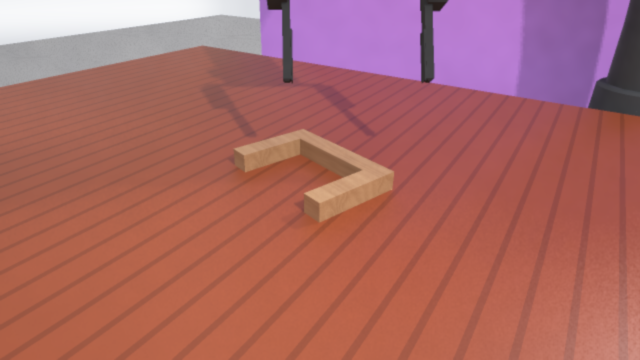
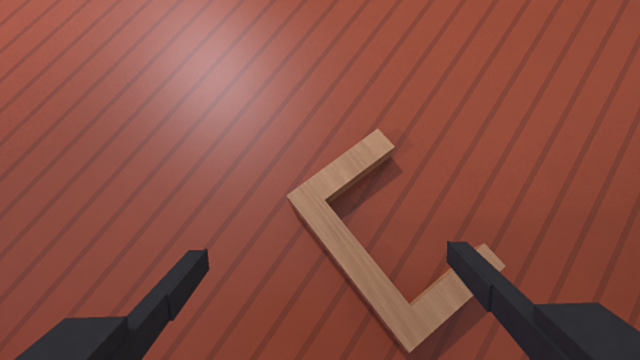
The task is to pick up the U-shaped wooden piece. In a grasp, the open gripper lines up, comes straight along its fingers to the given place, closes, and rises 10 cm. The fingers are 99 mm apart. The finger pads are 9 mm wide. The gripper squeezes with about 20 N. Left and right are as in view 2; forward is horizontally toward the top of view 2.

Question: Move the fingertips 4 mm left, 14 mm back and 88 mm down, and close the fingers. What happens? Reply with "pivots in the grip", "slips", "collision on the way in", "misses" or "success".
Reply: collision on the way in

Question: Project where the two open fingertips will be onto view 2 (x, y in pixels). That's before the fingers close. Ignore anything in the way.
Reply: (243, 299) and (401, 294)

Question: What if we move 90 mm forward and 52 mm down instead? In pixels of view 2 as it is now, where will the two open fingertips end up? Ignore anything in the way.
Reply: (248, 124) and (405, 119)

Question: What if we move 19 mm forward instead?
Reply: (212, 215) and (441, 207)

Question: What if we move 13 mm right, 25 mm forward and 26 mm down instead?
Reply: (254, 214) and (450, 208)

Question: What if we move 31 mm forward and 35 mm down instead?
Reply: (234, 209) and (420, 203)

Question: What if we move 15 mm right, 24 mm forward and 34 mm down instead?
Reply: (262, 219) and (451, 213)

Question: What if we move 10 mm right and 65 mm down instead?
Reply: (258, 272) and (429, 267)

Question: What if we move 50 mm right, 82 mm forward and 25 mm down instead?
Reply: (327, 113) and (508, 107)

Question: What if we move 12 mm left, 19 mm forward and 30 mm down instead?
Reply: (206, 228) and (400, 222)
